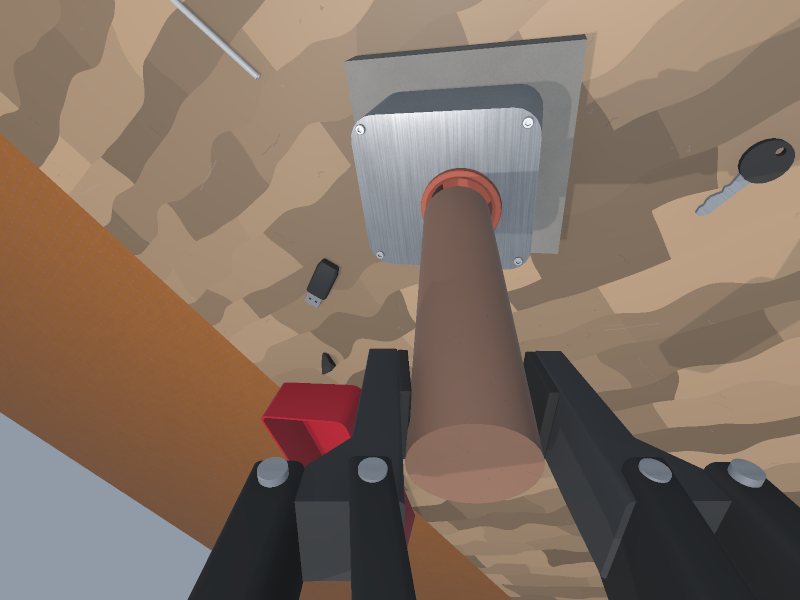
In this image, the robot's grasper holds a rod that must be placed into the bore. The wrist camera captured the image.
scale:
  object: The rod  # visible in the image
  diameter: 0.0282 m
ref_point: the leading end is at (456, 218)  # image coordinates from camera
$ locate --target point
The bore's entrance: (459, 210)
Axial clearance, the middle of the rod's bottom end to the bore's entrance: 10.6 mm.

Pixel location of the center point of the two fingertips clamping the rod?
(462, 381)
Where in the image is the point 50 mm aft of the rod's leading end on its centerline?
(460, 281)
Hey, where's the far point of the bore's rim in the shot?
(450, 236)
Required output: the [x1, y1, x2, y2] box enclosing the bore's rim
[429, 180, 491, 238]
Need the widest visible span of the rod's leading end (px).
66 px
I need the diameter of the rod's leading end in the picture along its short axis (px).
60 px
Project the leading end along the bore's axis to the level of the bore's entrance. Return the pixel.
(460, 207)
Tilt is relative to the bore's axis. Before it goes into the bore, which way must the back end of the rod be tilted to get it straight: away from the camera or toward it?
The back end must be tilted 5° away from the camera.
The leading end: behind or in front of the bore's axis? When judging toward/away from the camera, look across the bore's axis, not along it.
in front
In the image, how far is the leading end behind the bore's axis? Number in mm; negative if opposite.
-1.6
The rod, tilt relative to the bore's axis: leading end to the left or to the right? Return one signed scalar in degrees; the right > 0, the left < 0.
-10
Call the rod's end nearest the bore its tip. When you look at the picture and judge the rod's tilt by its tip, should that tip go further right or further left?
The tip should go further right.
